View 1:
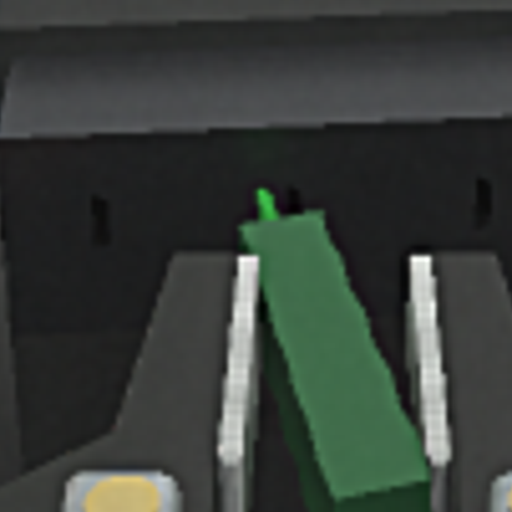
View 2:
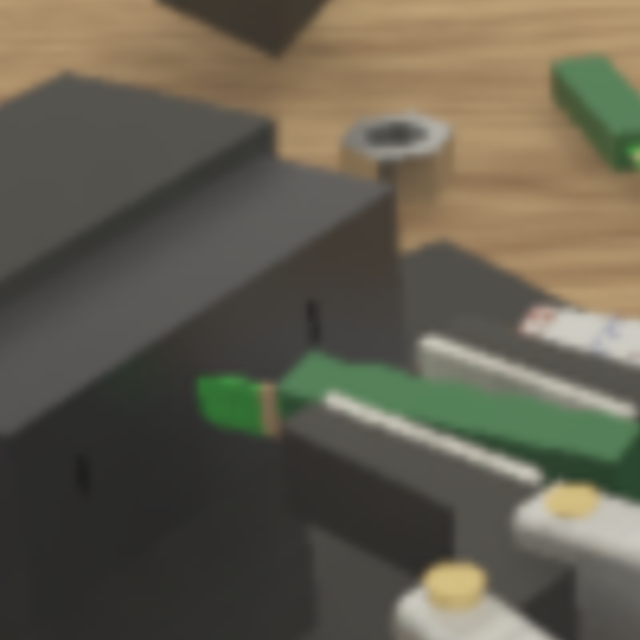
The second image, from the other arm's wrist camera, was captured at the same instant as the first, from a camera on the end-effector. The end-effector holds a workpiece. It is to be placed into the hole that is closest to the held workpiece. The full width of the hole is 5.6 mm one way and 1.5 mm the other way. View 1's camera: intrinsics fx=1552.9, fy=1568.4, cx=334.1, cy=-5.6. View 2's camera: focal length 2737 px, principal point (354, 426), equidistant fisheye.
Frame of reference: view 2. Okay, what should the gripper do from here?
Swing the workpiece's tail end 5° down in the image and 6° closer to the camera, pivoting on its tip. Roll it 4° clockwise, as seen from its tail end. Move the workpiece 4.0 mm farther from the camera. Then push it straight in.
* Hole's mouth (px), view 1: (294, 213)
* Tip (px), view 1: (261, 205)
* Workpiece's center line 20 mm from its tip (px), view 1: (307, 331)
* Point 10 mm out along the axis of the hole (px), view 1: (302, 272)
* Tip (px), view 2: (202, 395)
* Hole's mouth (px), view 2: (203, 397)
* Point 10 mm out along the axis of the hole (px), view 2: (285, 422)
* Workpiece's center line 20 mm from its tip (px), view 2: (387, 434)
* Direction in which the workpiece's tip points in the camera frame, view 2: [-0.88, -0.19, 0.44]
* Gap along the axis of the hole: 2.6 mm
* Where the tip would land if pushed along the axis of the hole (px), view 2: (181, 388)
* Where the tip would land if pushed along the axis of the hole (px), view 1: (260, 191)
